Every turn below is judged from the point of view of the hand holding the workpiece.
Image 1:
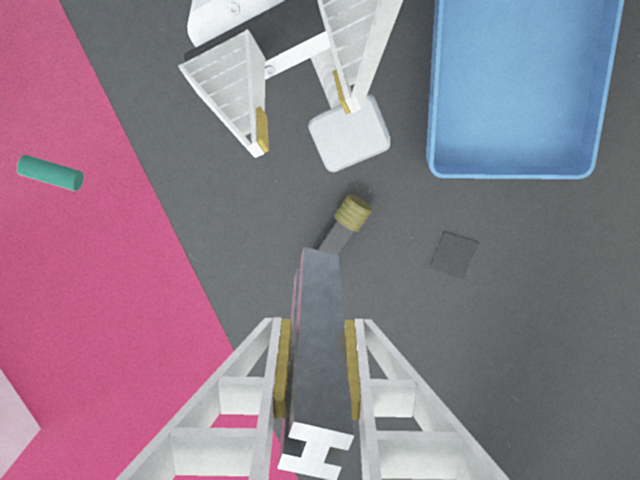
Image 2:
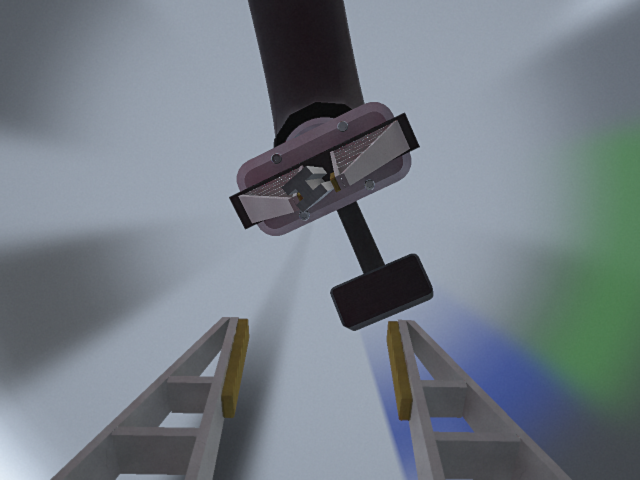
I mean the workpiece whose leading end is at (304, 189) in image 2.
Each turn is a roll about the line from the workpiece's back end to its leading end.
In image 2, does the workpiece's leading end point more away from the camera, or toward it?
Toward
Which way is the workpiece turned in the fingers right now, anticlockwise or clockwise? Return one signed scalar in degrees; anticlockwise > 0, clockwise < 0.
-15.4
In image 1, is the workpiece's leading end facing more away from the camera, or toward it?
Away
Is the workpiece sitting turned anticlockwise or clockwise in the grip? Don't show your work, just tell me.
Clockwise
